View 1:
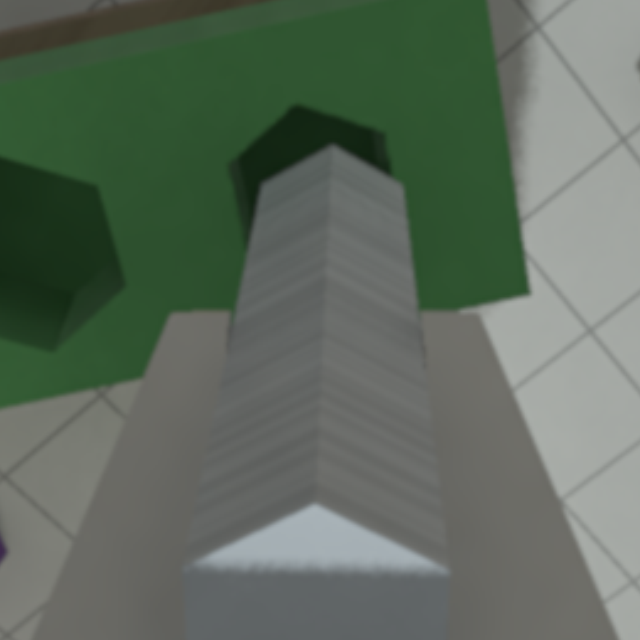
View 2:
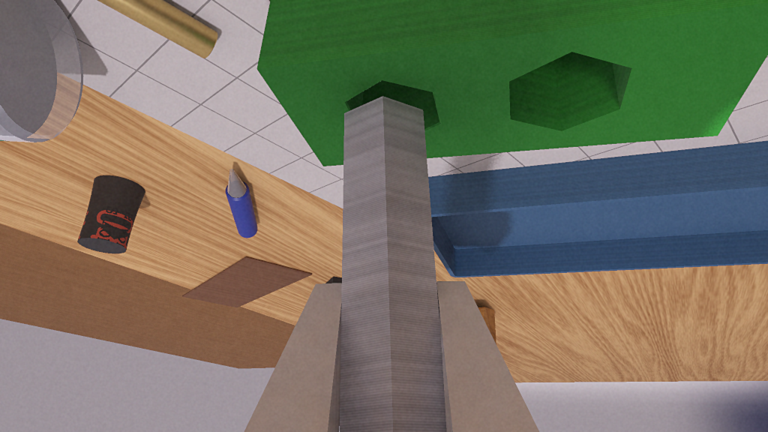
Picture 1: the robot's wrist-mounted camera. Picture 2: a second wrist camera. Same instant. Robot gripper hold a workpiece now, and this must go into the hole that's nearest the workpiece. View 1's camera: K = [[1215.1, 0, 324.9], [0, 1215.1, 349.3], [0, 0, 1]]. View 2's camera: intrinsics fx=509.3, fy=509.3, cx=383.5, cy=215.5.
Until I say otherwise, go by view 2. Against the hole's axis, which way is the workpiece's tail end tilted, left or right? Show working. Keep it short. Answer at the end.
Leading end at (384, 125)
50 mm back along its center line: (390, 332)
If it were straight, that would be at (371, 335)
The difference has a component of 19.2 px right
At about 5.09 px/mm, that's 19.2 / 5.09 = 3.8 mm
Its tail end leans asin(3.8 / 50) = 4° that way, so its leading end points left
So: Right
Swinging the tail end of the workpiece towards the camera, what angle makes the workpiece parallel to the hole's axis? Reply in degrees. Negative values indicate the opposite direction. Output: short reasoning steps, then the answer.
If it were straight, the workpiece would be seen about 56° from end-on
It's seen about 52° from end-on
Its tail end leans 56 - 52 = 4° closer to the camera, so its leading end points farther from the camera
So: -4
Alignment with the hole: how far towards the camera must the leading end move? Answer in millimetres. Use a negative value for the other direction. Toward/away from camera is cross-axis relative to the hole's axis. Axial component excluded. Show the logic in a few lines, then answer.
View 2: leading end at (384, 125), hole at (394, 113)
View 1: leading end at (332, 222), hole at (314, 192)
Let g be the gap along the axis, d the offset away from view 2's camera, and s the offset to the right in view 2
s ≈ -2.2 mm
In view 2 it looks 3.1 mm out along the axis: 0.81 g + 0.58 d + 0.01 s = 3.1
In view 1 it looks 4.3 mm out along the axis: 0.26 g - 0.94 d - 0.24 s = 4.3
Solving: g = 5.6 mm, d = -2.5 mm
So: -2.5
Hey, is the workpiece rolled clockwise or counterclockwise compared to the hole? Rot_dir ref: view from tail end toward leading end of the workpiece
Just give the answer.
Clockwise
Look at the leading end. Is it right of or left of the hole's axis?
Left
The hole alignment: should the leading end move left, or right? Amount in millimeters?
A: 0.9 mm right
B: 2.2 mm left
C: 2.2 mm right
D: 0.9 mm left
C
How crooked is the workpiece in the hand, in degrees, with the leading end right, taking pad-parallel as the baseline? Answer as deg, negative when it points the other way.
-1
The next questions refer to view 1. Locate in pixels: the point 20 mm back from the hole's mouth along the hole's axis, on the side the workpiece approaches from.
(323, 235)
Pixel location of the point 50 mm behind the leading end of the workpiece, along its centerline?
(325, 402)
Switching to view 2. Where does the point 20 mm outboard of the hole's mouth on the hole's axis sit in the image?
(390, 184)
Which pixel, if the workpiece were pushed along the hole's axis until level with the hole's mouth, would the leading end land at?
(385, 106)
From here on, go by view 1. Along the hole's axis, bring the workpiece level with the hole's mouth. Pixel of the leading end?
(329, 211)
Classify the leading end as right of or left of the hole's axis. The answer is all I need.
Right
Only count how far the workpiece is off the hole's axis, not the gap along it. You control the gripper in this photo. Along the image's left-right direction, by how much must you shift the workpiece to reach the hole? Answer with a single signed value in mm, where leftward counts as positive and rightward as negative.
+1.5 mm
